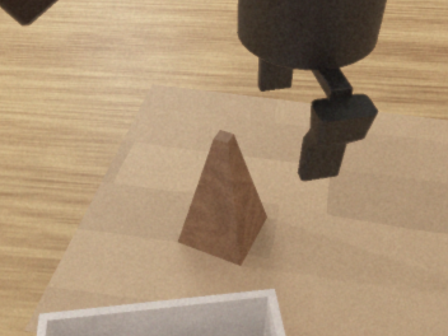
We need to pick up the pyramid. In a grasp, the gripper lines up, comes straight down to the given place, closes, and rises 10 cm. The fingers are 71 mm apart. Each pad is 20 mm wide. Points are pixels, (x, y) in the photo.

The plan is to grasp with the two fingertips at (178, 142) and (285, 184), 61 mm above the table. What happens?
It's held firmly, and lifts cleanly.
